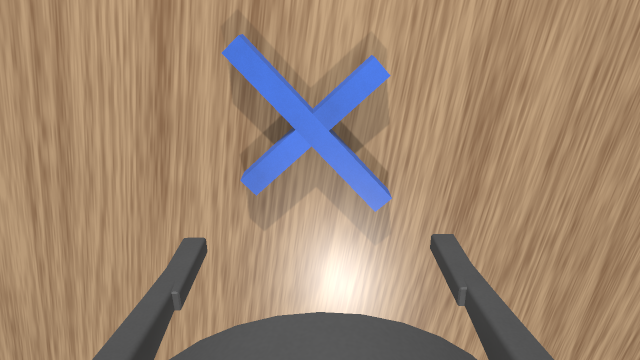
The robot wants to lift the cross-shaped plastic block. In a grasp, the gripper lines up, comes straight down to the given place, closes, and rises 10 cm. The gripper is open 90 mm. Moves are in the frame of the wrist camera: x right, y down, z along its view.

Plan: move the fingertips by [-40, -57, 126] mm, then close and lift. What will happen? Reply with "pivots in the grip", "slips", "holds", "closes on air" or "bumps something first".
bumps something first

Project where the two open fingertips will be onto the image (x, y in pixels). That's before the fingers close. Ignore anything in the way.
[197, 135] and [326, 133]
